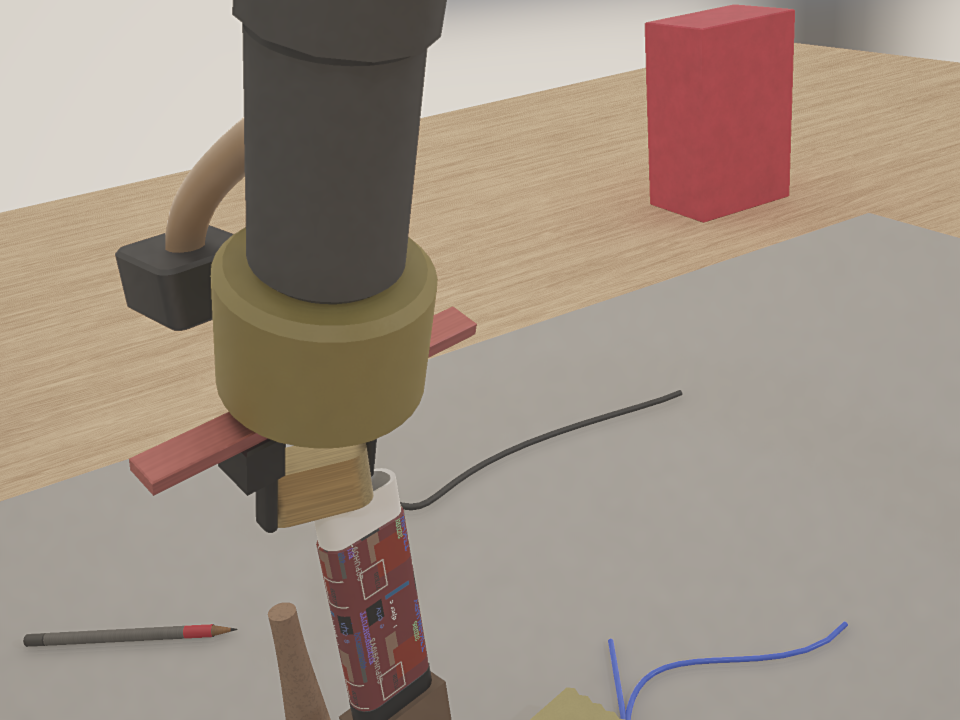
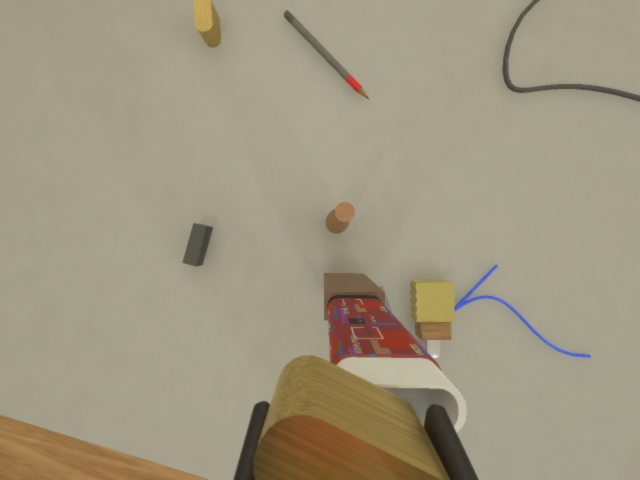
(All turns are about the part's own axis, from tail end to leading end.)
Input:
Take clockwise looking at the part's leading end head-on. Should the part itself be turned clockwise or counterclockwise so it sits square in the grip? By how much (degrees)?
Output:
clockwise, 25.7°

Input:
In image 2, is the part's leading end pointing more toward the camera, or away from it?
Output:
away
